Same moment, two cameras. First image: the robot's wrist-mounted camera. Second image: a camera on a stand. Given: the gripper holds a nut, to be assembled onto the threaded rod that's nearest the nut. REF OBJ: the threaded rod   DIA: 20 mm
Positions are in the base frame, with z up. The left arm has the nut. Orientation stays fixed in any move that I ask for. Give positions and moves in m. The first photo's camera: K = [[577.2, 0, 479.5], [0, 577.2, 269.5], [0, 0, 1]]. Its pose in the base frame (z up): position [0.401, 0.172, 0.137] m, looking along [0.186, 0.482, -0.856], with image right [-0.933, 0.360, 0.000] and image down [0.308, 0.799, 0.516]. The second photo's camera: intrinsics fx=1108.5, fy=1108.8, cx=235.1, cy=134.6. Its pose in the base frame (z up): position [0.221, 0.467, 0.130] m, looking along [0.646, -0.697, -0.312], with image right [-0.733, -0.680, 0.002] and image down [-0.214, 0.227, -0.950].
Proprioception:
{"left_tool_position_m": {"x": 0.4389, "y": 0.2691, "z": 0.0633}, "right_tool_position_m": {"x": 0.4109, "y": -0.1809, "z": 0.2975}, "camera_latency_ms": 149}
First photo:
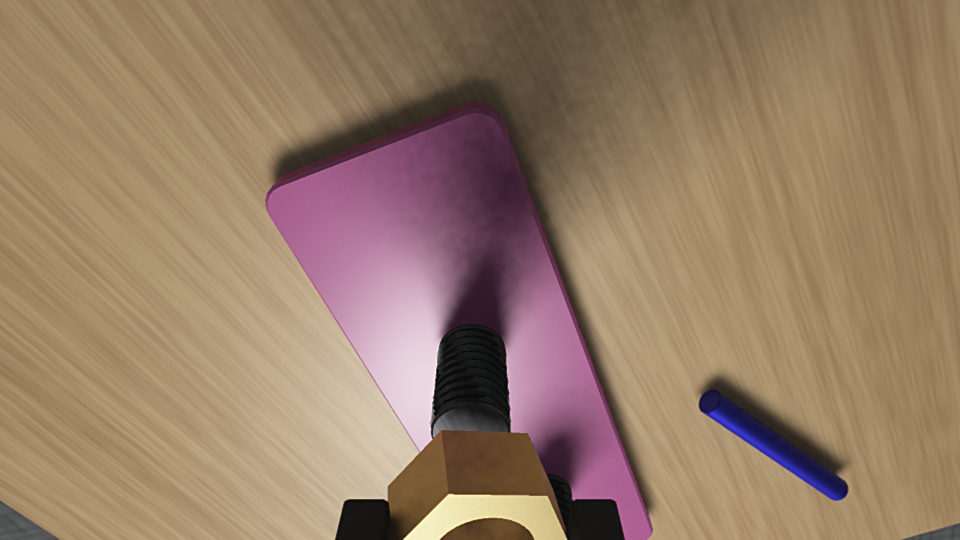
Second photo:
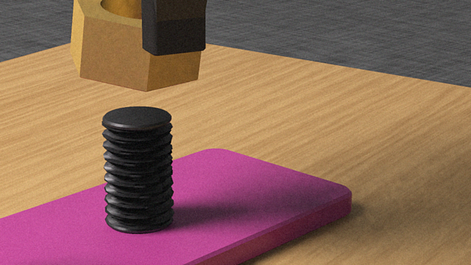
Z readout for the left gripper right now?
0.0633
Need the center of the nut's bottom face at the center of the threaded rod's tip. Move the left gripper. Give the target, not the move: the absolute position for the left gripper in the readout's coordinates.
{"x": 0.4391, "y": 0.2680, "z": 0.0490}
